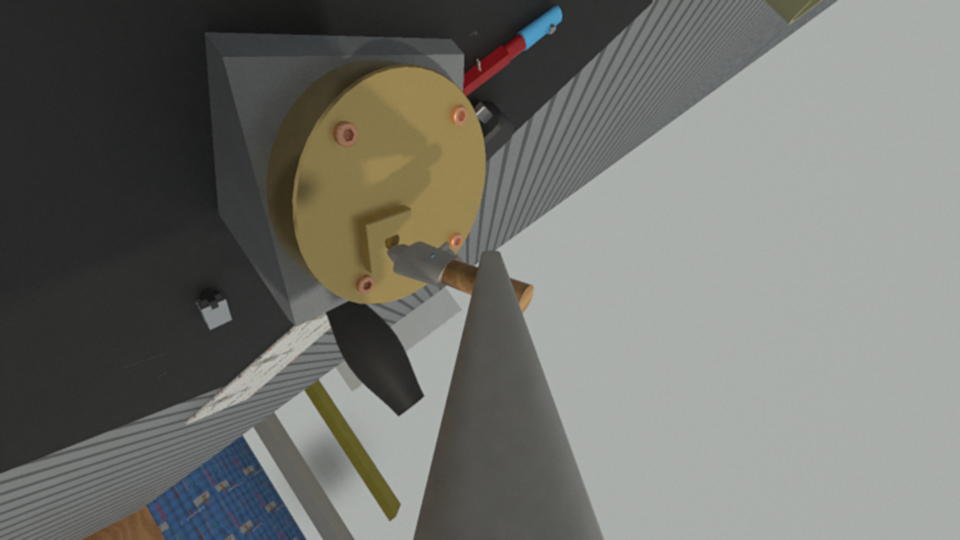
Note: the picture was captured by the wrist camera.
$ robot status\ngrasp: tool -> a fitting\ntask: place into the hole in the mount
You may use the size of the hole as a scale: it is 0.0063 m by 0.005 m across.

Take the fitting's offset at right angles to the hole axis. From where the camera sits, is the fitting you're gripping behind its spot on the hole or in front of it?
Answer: In front

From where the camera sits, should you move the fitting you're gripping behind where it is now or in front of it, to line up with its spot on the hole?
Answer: Behind

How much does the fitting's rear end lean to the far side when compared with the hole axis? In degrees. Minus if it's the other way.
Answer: +4.1

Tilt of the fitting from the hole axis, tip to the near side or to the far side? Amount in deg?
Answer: 4.1° to the near side

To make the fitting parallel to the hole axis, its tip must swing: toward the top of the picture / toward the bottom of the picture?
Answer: up

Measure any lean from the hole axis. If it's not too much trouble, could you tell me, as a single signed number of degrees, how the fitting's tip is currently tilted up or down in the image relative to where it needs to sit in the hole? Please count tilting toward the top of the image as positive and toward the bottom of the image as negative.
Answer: -7.7°

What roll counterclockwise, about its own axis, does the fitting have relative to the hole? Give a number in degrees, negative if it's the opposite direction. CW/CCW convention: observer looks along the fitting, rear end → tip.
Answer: +6.5
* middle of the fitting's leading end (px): [391, 250]
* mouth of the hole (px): [392, 241]
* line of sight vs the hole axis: 45.2°
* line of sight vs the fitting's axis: 50.3°
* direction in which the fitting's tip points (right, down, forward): [-0.85, -0.29, 0.44]
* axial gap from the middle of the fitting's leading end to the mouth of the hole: 19.1 mm
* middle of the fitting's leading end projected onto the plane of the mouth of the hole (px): [351, 228]
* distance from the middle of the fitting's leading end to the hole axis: 17.9 mm
